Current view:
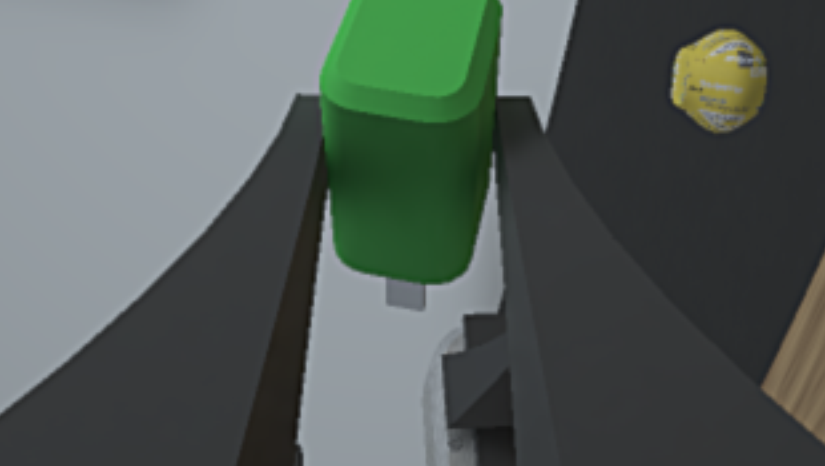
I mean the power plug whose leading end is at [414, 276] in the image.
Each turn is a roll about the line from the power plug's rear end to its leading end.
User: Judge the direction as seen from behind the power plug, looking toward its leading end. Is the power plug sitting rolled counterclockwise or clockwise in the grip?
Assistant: clockwise
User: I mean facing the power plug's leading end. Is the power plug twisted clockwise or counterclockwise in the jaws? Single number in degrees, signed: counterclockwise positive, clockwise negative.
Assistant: +12
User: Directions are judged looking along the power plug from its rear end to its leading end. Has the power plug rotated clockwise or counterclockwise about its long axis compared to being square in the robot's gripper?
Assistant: clockwise
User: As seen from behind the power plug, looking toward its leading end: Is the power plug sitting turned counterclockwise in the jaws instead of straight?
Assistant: no
